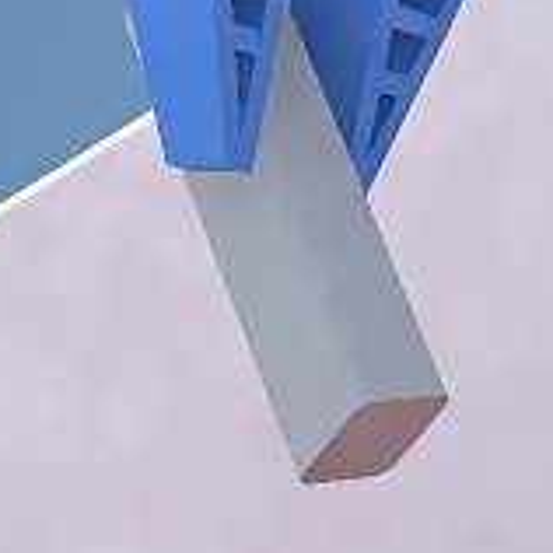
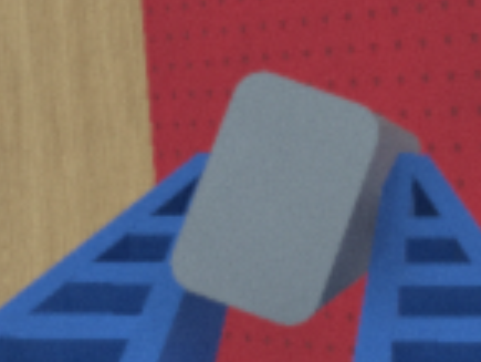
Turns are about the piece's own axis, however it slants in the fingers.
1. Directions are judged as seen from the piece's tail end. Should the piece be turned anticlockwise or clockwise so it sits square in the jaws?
anticlockwise
